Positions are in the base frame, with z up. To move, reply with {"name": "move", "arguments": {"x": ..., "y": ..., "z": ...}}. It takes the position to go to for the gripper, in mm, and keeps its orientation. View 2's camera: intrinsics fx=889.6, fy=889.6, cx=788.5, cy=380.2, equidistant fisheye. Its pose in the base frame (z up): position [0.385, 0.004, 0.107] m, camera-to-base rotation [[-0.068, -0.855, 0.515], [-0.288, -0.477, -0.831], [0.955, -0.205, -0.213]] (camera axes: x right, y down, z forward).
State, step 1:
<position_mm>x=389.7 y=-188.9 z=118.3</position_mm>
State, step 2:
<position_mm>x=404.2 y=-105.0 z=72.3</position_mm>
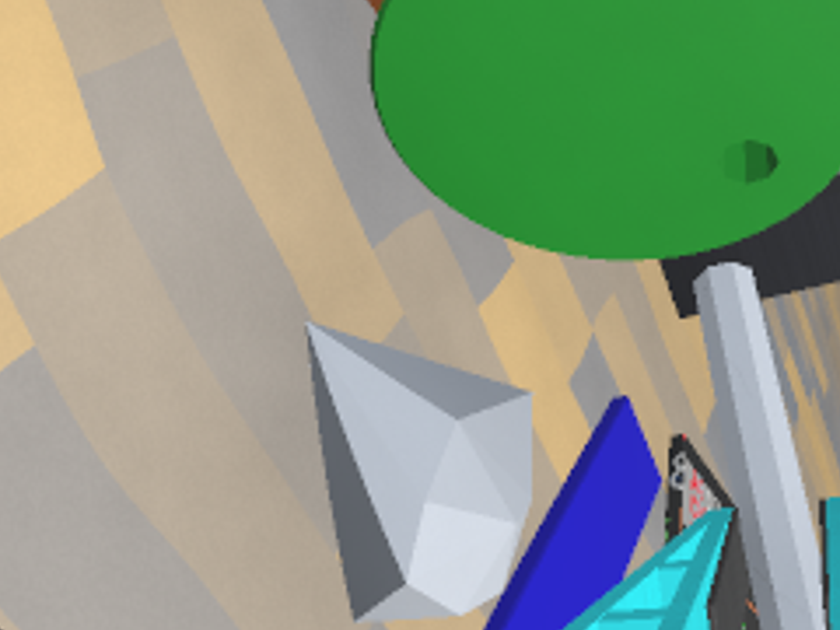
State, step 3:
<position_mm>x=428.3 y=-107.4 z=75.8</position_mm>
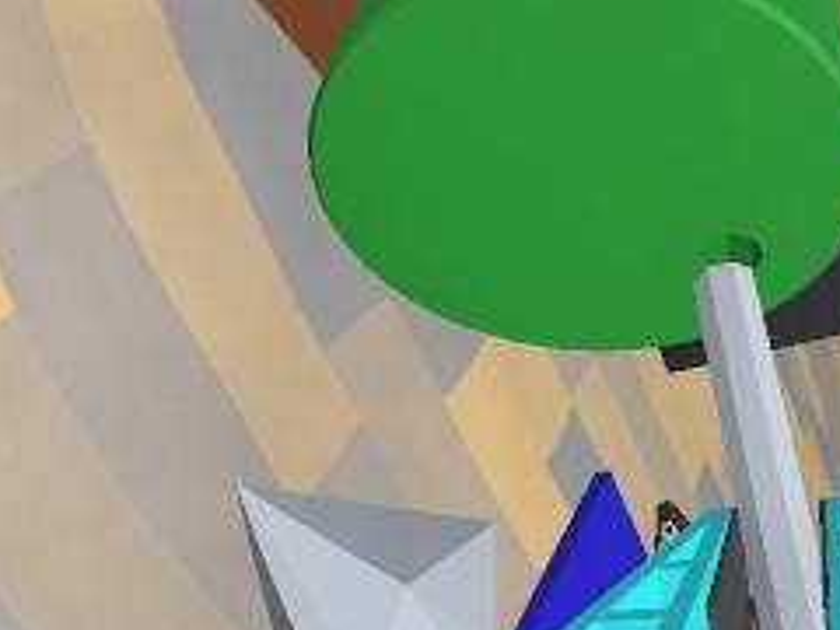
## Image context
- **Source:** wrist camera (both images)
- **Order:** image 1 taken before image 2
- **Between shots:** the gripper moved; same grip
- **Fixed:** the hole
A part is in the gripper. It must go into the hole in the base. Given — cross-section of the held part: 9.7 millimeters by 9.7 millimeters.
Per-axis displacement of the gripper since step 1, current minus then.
x=38.6 y=81.5 z=-42.5
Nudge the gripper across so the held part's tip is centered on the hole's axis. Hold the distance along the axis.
{"name": "move", "arguments": {"x": 428.3, "y": -111.9, "z": 75.5}}
